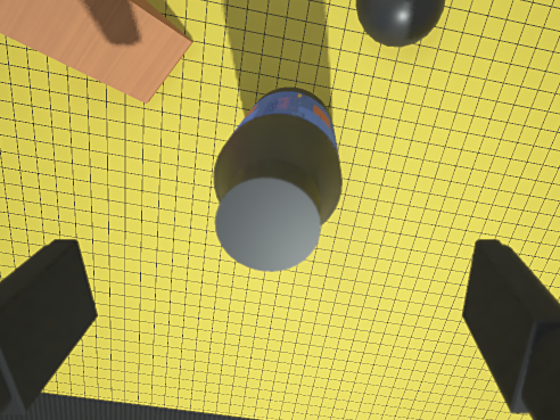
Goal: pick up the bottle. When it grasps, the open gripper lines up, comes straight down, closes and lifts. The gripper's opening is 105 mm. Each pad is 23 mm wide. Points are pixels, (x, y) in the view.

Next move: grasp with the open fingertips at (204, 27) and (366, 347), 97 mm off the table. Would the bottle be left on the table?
No.
